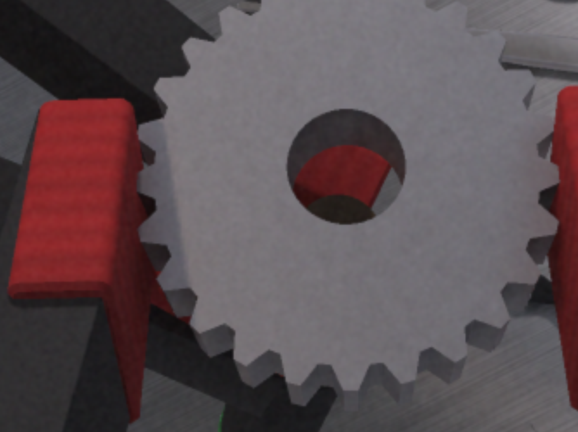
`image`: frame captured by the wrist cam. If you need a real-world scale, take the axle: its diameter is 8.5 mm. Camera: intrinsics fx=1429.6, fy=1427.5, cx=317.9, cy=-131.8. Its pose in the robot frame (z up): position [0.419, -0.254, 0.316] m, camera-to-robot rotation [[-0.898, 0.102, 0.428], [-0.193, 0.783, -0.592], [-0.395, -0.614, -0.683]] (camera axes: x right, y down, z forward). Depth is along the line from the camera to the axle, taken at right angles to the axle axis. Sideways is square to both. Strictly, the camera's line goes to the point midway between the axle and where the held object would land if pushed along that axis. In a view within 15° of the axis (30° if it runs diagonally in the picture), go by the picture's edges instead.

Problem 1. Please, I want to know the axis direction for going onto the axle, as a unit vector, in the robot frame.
[0.51, -0.05, -0.86]
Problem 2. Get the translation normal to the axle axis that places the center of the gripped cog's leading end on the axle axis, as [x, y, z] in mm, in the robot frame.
[-0.1, 2.3, -0.2]
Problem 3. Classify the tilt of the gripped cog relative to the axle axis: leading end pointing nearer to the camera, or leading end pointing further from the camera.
Further
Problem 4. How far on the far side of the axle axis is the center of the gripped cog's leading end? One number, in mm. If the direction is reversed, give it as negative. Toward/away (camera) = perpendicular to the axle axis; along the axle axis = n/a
2.3
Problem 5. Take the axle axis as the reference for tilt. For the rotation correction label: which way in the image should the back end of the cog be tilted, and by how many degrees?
Right, 6°
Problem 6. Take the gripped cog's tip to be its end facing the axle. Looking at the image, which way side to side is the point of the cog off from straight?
Right
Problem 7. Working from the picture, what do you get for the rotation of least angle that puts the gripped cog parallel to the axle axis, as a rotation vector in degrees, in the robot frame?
[4, -7, 3]
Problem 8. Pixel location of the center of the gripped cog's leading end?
[347, 199]
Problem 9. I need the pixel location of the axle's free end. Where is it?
[339, 236]
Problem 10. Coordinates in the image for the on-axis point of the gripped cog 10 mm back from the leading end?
[346, 166]
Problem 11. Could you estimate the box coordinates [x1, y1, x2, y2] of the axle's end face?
[296, 194, 383, 279]
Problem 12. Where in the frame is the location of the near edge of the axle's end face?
[324, 276]
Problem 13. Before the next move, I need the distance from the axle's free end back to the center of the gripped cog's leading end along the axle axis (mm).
4.0
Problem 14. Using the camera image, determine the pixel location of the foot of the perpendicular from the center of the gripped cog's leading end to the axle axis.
[344, 222]
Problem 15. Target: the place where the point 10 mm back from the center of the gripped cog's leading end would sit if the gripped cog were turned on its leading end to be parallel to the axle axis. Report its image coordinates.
[361, 160]
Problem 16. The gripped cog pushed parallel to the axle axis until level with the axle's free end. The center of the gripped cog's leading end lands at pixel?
[342, 213]
